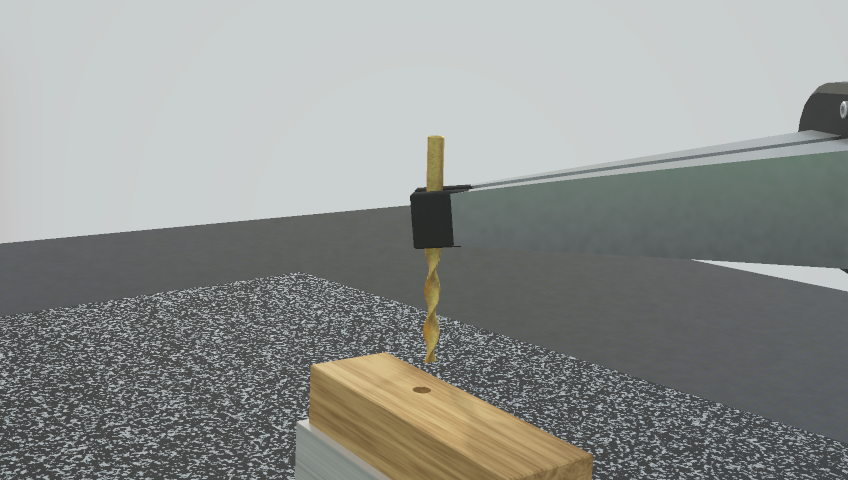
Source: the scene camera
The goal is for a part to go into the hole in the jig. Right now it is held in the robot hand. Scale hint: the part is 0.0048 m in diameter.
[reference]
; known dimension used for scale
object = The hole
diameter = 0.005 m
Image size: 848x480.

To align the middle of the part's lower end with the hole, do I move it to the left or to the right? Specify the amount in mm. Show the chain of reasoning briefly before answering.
Bottom at [430, 361], hole at [421, 390]
Gap along the axis ≈ 0.2 mm
Pushed straight in, it lands at [430, 361]
Its miss has a component of 7.0 px to the right
Scale that way ≈ 3.6 px/mm
Offset = 7.0 / 3.6 = 1.9 mm
So: 1.9 mm left
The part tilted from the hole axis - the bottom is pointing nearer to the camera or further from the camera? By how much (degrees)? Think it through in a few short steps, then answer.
If it were straight, the part would be seen about 72° from end-on
It's seen about 75° from end-on
Its rear end leans 75 - 72 = 3° further from the camera, so its bottom points nearer to the camera
So: 3° nearer
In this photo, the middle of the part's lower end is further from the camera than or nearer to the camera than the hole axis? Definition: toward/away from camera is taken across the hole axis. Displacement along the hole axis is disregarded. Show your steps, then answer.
Bottom at [430, 361], hole at [421, 390]
Gap along the axis ≈ 0.2 mm
Pushed straight in, it lands at [430, 361]
Its miss has a component of 28.4 px further from the camera
Scale that way ≈ 1.19 px/mm
Offset = 28.4 / 1.19 = 23.9 mm
So: further
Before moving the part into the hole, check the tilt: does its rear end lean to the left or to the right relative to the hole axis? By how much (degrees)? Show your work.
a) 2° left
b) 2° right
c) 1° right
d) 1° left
Bottom at [430, 361]
50 mm back along its center line: [434, 189]
If it were straight, that would be at [440, 190]
The difference has a component of 5.5 px to the left
At about 3.55 px/mm, that's 5.5 / 3.55 = 1.5 mm
Its rear end leans asin(1.5 / 50) = 2° that way, so its bottom points to the right
So: a
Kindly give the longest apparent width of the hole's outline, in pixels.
19
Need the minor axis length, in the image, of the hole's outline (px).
7
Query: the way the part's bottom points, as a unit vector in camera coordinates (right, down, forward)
[-0.02, 0.99, 0.13]
